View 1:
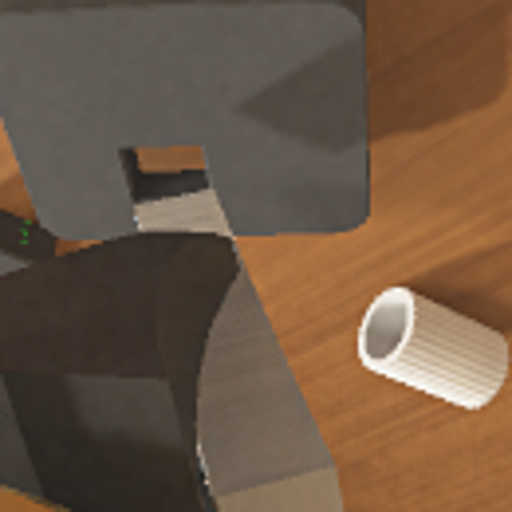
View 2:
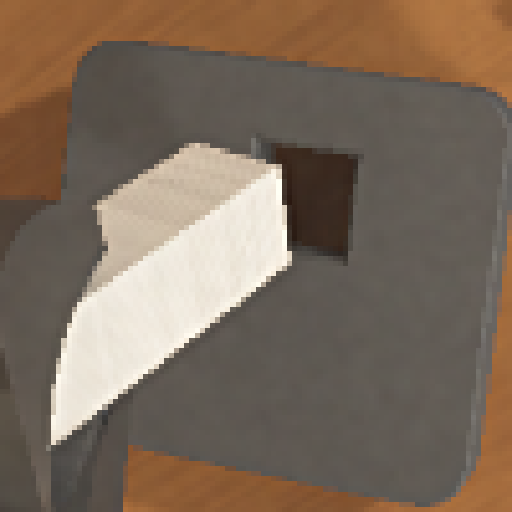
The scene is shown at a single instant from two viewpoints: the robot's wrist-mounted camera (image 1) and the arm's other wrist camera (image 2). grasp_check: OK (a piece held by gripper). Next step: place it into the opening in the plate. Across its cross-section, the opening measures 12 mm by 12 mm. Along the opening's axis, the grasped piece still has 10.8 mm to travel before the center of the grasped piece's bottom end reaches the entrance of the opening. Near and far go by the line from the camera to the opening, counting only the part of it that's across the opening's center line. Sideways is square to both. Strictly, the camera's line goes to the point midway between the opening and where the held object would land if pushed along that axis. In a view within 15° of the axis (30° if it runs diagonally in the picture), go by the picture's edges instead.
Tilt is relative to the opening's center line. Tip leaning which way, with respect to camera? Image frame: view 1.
Away from the camera.

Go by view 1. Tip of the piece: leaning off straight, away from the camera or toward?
Away

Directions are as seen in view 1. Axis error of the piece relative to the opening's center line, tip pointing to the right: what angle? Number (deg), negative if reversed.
-10.5

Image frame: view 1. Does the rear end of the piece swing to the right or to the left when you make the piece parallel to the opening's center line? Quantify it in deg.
Left, 10.5°

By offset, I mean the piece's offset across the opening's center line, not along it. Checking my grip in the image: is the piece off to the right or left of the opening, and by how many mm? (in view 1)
Right, 3.0 mm

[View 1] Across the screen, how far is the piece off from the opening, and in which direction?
3.0 mm to the right
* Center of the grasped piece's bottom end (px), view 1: (180, 233)
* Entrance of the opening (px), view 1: (167, 176)
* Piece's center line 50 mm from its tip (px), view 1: (250, 434)
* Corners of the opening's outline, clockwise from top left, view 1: (122, 151), (200, 148), (211, 200), (136, 203)
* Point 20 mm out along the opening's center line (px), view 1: (154, 284)
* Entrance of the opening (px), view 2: (299, 200)
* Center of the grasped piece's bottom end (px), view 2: (241, 202)
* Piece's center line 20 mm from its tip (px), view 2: (117, 289)
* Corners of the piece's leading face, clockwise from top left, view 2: (193, 142), (278, 165), (289, 262), (206, 236)
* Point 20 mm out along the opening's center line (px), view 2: (235, 217)
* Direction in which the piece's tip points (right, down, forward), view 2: [0.46, -0.40, 0.79]
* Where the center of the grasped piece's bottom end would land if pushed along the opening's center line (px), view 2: (275, 194)
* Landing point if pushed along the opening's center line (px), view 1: (186, 177)
